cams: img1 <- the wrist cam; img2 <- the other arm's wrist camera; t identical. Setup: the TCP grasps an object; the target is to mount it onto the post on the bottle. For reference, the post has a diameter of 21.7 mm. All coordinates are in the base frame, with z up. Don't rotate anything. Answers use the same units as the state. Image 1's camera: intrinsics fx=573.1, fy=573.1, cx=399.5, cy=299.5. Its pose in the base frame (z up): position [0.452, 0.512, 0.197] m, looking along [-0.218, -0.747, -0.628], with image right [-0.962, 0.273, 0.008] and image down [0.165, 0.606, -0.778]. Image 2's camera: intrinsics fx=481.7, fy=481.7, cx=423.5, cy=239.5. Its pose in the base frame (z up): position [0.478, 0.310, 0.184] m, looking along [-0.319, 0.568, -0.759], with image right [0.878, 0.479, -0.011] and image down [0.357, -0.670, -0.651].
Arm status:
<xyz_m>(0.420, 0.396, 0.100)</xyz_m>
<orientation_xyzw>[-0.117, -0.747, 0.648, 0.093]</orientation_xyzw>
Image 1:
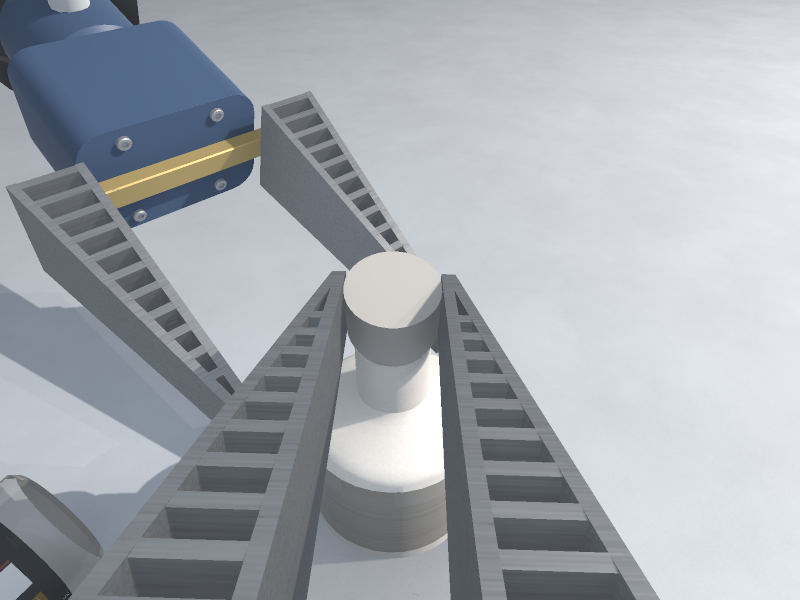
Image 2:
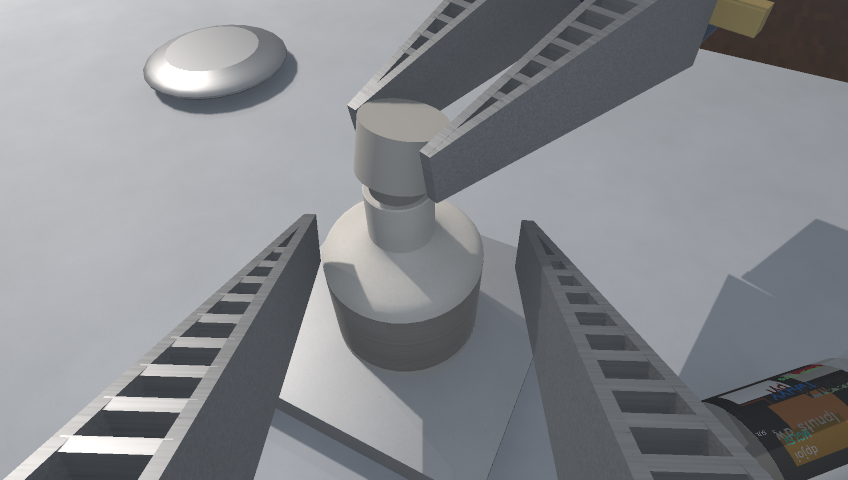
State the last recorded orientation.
[-0.117, -0.747, 0.648, 0.093]
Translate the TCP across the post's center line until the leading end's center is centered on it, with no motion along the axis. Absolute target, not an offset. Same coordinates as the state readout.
(0.420, 0.396, 0.100)
